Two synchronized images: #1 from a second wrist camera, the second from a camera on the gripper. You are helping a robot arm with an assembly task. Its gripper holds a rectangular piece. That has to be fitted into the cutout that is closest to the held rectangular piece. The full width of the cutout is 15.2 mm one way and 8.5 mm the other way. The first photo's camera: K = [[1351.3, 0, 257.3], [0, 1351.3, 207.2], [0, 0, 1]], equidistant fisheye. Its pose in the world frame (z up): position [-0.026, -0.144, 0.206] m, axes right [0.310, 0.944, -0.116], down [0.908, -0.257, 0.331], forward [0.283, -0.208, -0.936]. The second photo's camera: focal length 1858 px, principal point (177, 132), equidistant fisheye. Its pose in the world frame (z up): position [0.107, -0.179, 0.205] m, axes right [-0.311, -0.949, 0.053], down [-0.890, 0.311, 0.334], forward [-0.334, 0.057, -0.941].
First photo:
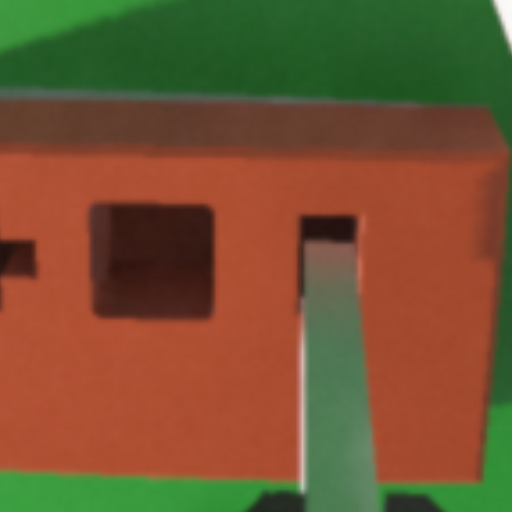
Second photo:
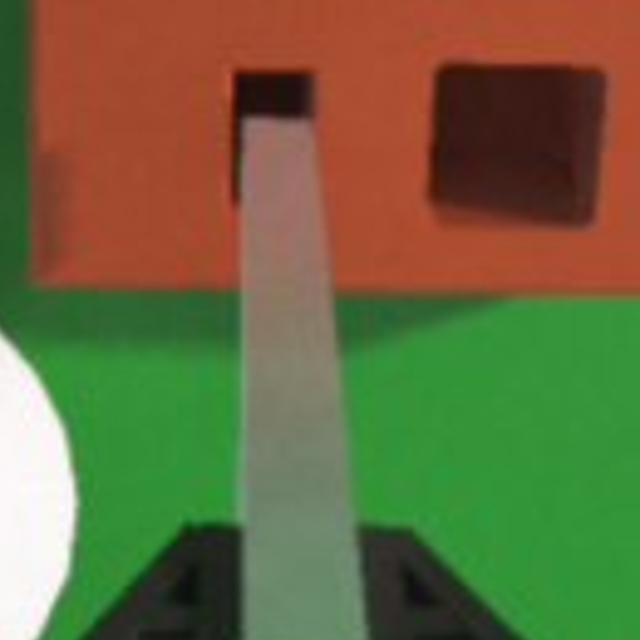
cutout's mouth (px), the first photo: (329, 266)
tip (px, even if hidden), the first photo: (327, 286)
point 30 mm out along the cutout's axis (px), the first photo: (333, 358)
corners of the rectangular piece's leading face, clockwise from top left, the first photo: (310, 245), (348, 246), (345, 326), (308, 325)
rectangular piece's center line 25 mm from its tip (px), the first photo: (331, 367)
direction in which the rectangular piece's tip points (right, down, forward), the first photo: [0.03, -0.33, 0.94]
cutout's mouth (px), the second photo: (270, 142)
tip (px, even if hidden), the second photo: (275, 181)
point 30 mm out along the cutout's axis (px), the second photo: (276, 259)
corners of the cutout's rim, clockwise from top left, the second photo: (230, 71), (314, 72), (309, 212), (227, 211)
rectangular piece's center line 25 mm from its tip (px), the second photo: (280, 286)
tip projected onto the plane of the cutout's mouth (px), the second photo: (273, 149)
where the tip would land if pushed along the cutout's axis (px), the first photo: (326, 261)
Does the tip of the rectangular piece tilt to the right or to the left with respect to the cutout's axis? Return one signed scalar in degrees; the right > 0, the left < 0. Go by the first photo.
0
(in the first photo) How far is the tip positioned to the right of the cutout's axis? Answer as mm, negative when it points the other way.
-0.3
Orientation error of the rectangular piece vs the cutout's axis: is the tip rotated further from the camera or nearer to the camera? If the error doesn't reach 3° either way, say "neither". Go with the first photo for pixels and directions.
neither
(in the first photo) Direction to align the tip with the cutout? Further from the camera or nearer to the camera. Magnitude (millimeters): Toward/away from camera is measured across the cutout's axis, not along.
0.8 mm further
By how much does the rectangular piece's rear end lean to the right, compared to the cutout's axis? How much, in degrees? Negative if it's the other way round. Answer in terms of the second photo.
0
